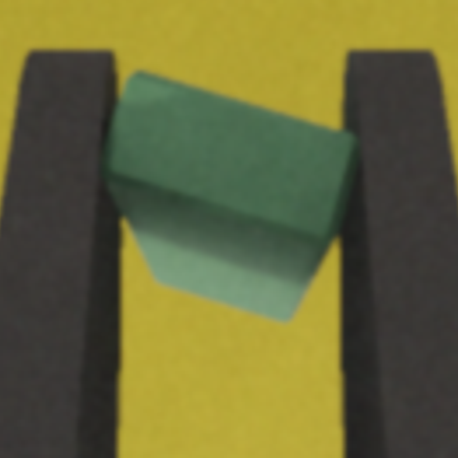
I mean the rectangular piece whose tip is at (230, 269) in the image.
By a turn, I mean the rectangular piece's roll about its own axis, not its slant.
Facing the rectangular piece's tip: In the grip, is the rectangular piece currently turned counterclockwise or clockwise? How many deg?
Counterclockwise, 17°

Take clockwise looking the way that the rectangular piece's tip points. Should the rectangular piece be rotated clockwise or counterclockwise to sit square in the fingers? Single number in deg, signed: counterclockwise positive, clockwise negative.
17

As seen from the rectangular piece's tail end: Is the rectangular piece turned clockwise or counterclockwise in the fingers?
Clockwise
